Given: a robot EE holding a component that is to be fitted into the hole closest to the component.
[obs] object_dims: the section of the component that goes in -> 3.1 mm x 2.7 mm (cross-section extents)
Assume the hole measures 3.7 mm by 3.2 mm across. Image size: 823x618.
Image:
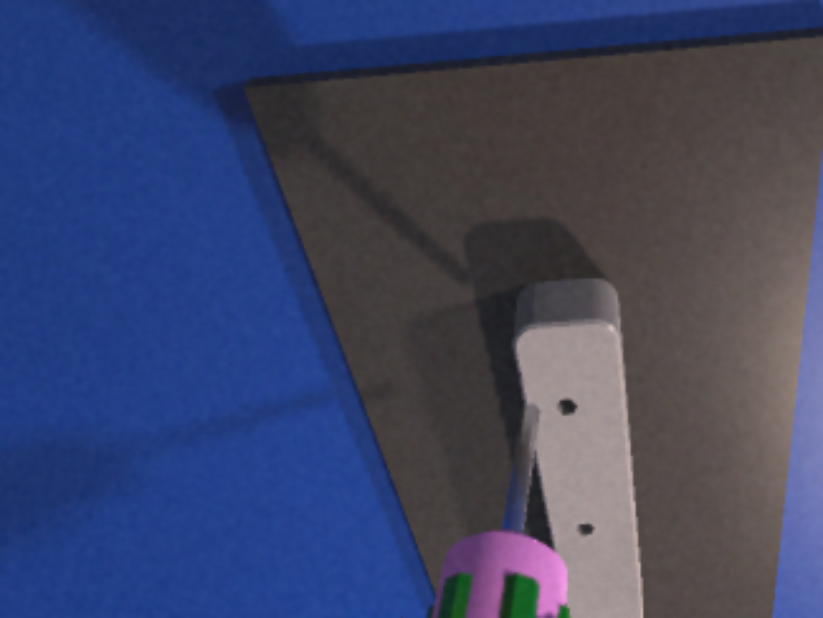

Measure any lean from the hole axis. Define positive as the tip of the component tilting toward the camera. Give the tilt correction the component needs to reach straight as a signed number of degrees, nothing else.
-3
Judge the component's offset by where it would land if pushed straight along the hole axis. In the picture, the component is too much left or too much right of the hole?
Too much left
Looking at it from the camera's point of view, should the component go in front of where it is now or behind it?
behind
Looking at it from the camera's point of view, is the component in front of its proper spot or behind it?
front
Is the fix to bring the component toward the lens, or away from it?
Away from the lens, 2.1 mm.
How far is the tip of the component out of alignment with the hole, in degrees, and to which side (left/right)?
3 degrees, right
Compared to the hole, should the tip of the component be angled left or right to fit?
Left.
